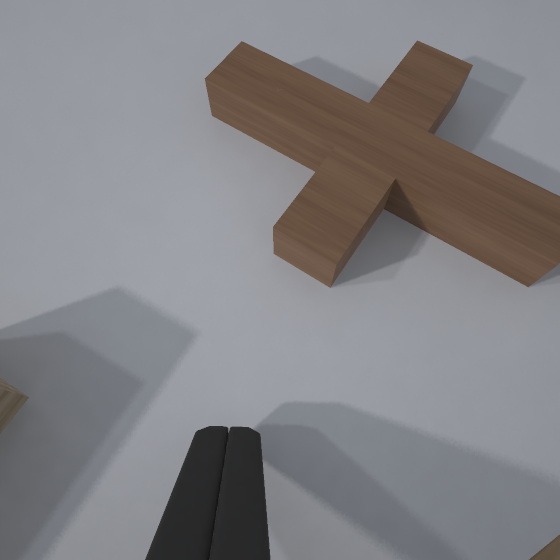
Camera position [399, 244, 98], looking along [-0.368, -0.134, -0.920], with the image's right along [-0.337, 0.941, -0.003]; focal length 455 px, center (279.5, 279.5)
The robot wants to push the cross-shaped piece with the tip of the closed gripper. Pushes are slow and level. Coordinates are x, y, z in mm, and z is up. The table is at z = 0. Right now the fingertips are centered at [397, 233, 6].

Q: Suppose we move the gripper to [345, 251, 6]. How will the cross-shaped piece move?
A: It slides along with almost no turn.
